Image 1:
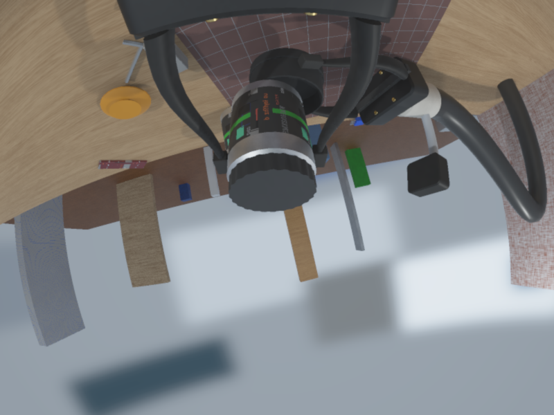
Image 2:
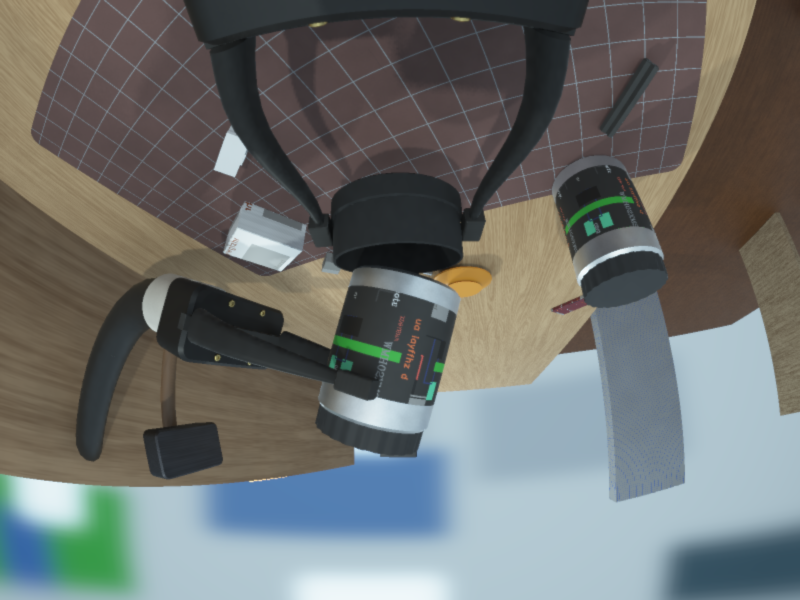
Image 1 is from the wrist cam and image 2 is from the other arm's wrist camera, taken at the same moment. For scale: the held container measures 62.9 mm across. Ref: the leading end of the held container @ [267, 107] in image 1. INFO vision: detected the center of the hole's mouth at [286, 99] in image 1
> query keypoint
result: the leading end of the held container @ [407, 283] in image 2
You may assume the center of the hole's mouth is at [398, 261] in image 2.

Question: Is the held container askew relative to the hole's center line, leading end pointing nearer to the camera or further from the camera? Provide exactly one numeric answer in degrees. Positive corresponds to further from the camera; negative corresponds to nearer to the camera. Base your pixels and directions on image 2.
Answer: 1

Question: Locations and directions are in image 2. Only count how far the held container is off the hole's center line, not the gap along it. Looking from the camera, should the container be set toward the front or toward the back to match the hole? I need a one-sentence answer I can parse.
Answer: It should be set toward the front.

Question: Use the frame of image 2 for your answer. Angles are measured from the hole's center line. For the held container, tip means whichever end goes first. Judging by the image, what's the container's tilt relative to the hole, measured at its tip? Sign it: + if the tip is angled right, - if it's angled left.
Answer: 17°

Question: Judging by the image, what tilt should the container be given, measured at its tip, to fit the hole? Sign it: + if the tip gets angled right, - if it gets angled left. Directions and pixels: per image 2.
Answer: -17°
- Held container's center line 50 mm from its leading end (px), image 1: [269, 149]
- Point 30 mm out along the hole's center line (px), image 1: [285, 127]
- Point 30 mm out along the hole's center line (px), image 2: [400, 318]
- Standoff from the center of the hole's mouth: 8.8 mm
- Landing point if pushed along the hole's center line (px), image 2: [406, 268]
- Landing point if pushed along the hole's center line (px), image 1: [267, 99]
